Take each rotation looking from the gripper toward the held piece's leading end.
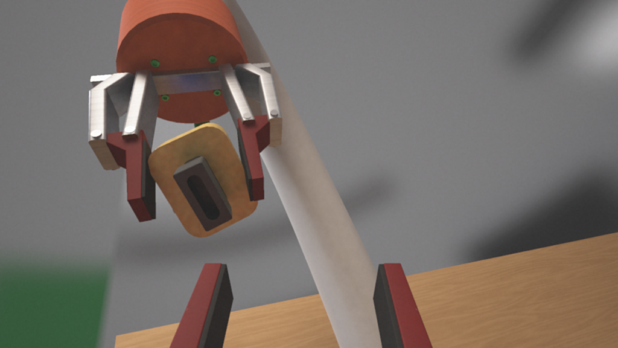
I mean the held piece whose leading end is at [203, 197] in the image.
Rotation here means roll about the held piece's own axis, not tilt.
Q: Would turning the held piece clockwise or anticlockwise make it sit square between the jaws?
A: Anticlockwise
